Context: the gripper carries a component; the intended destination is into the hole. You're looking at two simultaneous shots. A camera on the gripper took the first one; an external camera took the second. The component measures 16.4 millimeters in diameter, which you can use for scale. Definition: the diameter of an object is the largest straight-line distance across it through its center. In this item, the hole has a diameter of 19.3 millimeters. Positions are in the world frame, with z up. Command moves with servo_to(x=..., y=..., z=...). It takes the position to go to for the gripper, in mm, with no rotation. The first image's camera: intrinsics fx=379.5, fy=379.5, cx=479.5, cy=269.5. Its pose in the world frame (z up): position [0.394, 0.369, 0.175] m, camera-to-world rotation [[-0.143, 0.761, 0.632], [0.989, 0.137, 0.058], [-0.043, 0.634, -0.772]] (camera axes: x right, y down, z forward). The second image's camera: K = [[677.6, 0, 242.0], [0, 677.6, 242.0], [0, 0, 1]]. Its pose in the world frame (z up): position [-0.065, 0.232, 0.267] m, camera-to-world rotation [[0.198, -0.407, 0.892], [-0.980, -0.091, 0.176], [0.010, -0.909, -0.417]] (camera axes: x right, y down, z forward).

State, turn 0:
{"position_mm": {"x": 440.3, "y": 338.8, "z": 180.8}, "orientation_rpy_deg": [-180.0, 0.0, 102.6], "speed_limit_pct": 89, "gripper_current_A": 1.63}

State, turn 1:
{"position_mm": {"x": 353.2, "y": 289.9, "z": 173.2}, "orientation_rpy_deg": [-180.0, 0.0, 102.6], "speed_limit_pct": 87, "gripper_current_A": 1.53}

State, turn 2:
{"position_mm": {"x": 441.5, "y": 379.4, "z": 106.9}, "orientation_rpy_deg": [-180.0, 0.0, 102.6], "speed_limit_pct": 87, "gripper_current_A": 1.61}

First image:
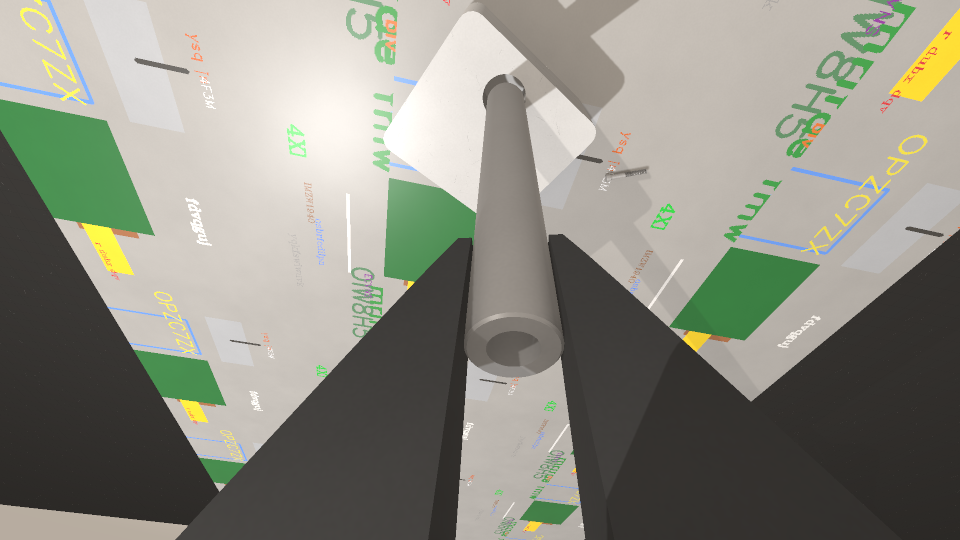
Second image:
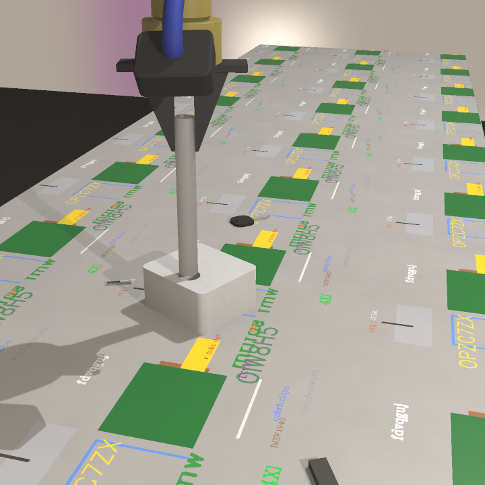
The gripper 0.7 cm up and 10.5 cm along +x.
servo_to(x=546.5, y=379.4, z=113.9)
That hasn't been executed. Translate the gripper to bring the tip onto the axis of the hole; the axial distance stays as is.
servo_to(x=440.3, y=378.6, z=106.9)
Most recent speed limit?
87%
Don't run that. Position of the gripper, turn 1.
{"x": 353.2, "y": 289.9, "z": 173.2}
